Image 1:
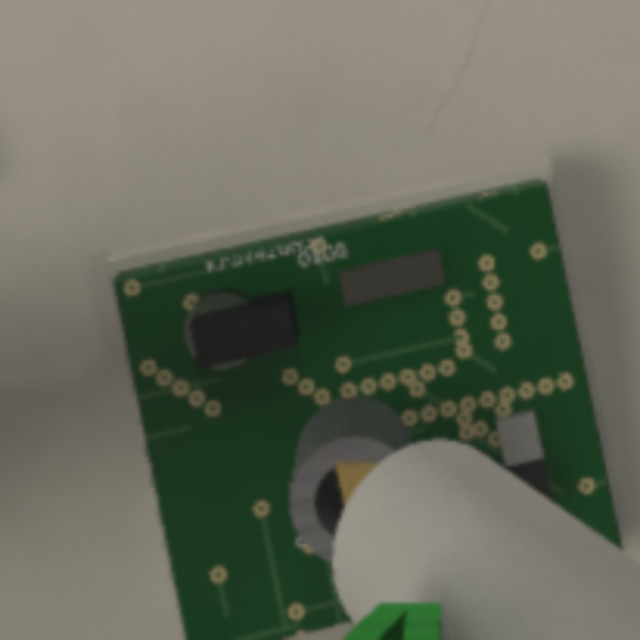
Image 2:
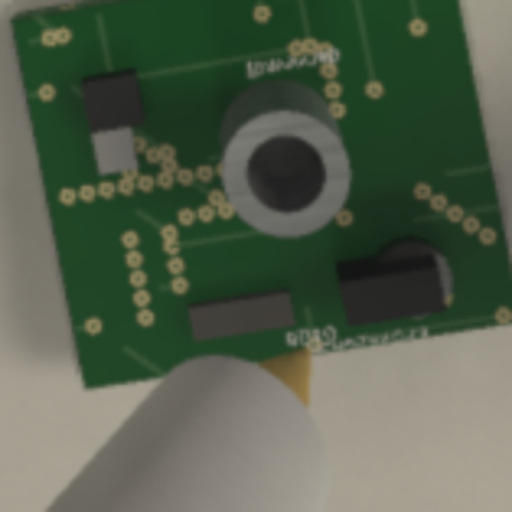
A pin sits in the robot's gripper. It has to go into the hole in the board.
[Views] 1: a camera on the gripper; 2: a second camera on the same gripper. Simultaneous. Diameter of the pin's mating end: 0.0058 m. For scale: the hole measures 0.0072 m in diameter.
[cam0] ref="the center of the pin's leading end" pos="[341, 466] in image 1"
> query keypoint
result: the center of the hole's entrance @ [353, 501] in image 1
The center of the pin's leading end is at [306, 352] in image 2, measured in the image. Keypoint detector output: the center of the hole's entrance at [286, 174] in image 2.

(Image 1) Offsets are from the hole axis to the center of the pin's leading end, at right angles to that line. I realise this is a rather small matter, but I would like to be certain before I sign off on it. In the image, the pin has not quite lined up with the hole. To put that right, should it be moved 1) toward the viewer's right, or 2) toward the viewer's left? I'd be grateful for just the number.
1
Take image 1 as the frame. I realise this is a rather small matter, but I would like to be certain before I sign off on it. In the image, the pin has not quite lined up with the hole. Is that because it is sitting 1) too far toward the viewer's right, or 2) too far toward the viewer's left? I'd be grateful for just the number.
2
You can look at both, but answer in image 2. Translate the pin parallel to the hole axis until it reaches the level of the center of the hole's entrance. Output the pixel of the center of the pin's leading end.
[293, 274]
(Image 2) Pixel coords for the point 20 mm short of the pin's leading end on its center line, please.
[218, 476]
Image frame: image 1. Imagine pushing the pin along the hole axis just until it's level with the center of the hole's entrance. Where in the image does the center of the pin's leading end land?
[345, 399]
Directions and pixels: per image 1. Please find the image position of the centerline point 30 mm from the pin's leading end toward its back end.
[515, 621]
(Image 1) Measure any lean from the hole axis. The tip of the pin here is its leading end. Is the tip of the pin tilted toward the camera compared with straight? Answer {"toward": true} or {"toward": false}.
{"toward": false}
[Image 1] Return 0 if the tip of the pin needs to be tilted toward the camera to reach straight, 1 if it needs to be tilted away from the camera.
0
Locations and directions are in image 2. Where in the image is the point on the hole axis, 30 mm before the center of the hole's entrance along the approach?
[310, 310]
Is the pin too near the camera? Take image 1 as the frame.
Yes
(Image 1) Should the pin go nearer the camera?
No
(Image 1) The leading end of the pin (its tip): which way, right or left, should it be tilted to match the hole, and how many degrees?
Right, 22°
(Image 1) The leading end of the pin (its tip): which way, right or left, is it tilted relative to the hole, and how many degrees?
Left, 22°
